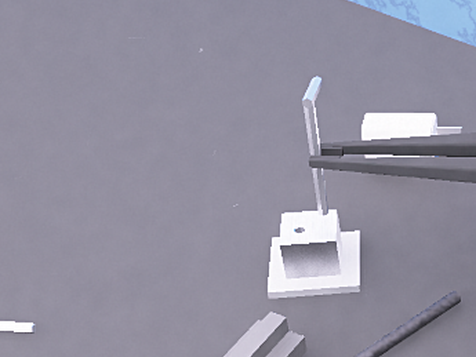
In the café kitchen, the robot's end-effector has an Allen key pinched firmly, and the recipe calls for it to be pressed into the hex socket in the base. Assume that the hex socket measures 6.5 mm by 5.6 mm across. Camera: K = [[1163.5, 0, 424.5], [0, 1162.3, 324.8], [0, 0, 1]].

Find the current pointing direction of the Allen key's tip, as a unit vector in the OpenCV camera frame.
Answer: [0.07, 0.81, 0.59]
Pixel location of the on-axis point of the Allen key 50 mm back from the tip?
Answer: (313, 135)
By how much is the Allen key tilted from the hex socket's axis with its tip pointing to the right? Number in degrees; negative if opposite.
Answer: -1
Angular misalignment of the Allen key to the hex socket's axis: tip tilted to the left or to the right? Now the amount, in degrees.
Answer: left, 1°
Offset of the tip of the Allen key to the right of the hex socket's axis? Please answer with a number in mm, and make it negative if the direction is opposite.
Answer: 15
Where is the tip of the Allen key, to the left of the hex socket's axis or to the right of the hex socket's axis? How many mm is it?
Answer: right, 15 mm
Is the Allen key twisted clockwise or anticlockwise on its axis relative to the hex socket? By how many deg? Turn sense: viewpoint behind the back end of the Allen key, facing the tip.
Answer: Can't tell exactly from this view: somewhere between 44° clockwise and 5° anticlockwise. A closer look or another angle would help.
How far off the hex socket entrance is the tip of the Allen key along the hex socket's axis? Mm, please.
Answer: 10 mm
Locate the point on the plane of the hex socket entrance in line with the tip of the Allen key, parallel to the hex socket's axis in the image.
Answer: (326, 227)
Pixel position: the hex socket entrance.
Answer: (299, 229)
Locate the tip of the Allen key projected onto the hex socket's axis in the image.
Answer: (297, 215)
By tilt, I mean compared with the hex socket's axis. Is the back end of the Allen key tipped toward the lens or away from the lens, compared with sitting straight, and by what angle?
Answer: Away from the lens, 7°
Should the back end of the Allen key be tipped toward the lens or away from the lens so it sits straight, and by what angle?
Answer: Toward the lens, 7°
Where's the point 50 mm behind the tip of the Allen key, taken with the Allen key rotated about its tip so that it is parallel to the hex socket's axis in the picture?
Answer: (312, 141)
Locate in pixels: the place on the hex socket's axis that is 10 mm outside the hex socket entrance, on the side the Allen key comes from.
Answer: (297, 215)
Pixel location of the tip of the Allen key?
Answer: (323, 213)
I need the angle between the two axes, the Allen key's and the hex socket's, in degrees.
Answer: 7°
